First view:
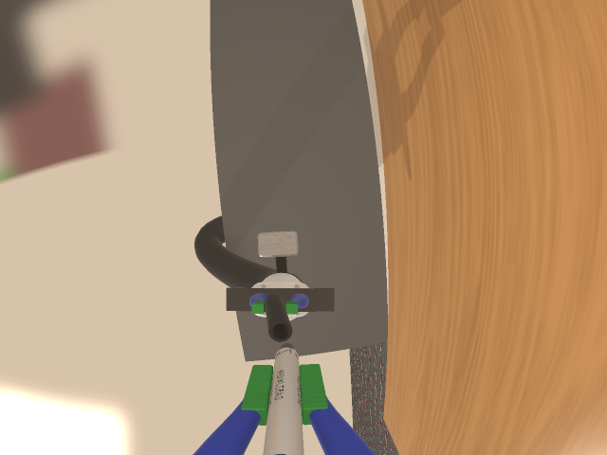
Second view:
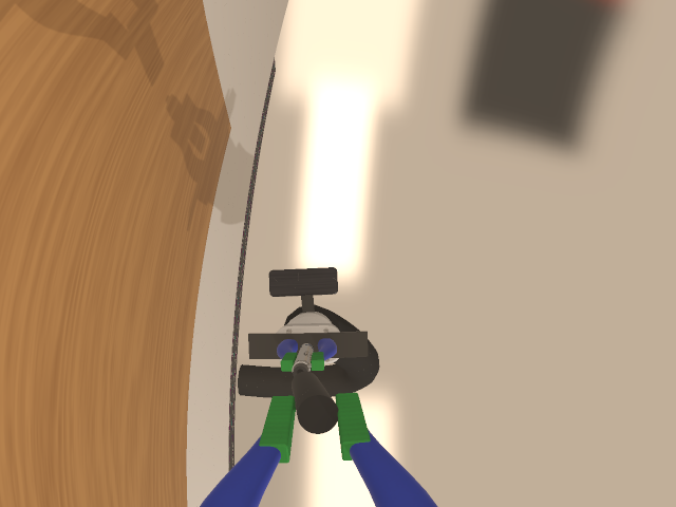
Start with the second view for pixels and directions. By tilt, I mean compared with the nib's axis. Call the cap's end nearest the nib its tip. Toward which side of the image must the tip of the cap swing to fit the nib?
Right
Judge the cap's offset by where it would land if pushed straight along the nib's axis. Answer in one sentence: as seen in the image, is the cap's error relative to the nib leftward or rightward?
Its error is rightward.
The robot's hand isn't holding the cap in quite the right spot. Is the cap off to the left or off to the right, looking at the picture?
It's off to the right.
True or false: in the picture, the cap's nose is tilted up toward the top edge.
False
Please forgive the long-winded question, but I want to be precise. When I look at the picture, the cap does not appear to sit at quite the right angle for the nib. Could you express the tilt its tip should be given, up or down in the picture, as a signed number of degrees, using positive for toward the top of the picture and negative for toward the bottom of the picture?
+4°
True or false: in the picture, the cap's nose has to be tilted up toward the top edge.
True
